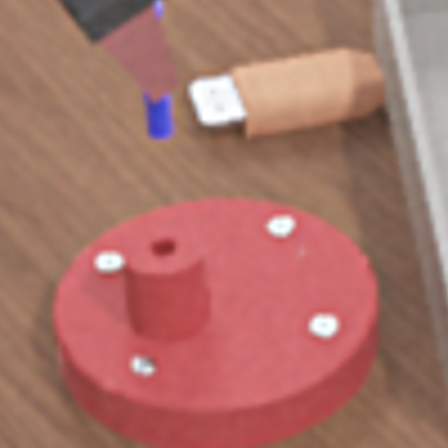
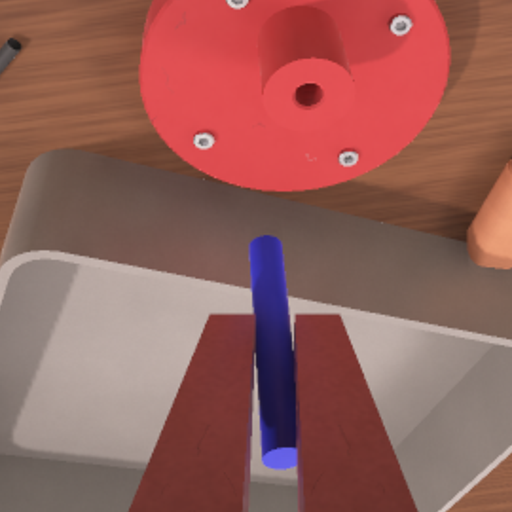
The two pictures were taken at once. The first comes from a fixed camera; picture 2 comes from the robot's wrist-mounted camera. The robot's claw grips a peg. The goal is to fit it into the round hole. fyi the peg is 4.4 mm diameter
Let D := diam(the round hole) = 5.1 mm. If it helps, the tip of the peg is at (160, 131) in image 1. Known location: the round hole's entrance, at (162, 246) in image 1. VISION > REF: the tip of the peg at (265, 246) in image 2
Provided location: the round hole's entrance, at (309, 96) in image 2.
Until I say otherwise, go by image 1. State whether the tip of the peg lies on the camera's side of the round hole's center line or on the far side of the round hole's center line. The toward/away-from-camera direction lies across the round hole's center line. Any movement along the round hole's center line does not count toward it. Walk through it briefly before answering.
Image 1: tip at (160, 131), round hole at (162, 246)
Image 2: tip at (265, 246), round hole at (309, 96)
Let g be the gap along the axis, d the offset away from image 1's camera, and s the offset to the right in image 1
s ≈ 1.7 mm
In image 1 it looks 20.5 mm out along the axis: 0.77 g + 0.63 d = 20.5
In image 2 it looks -9.4 mm across the axis (right is positive): 0.84 d - 0.54 s = -9.4
Solving: g = 34.9 mm, d = -10.1 mm
Answer: camera's side

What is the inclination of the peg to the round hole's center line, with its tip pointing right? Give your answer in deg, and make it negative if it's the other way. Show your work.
Tip at (160, 131)
10 mm back along its center line: (155, 86)
If it were straight, that would be at (155, 86)
The difference has a component of 0.0 px right
At about 5.69 px/mm, that's 0.0 / 5.69 = 0.0 mm
Its tail end leans asin(0.0 / 10) = 0° that way
Answer: 0
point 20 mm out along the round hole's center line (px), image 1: (153, 163)
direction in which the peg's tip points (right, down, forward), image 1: [0.02, 0.79, 0.61]
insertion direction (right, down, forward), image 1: [0.02, 0.79, 0.61]
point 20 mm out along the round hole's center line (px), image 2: (324, 177)
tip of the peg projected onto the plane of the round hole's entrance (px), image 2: (252, 88)
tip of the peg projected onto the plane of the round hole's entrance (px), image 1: (174, 279)
